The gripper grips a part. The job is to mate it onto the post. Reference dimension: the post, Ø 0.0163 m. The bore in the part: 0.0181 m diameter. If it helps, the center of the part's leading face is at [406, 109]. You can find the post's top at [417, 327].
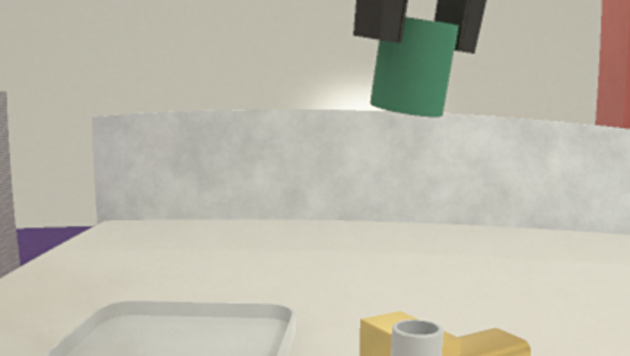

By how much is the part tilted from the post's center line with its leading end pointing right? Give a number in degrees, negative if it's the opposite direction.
-7

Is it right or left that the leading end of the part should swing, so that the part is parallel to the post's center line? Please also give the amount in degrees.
Right, 7°

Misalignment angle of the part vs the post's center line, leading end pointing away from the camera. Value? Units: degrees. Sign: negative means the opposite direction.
+6

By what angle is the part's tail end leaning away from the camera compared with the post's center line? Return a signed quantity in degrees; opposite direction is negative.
-6
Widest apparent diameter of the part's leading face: 74 px
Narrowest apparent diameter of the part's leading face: 9 px
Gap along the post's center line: 6.7 cm
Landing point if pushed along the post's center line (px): [397, 322]
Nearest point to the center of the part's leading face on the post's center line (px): [428, 110]
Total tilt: 9°
